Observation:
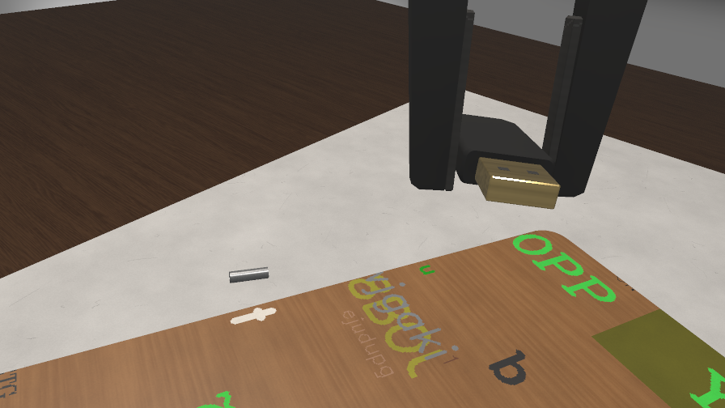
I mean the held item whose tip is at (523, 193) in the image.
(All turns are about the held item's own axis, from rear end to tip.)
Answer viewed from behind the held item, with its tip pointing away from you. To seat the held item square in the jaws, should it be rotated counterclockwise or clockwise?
Clockwise
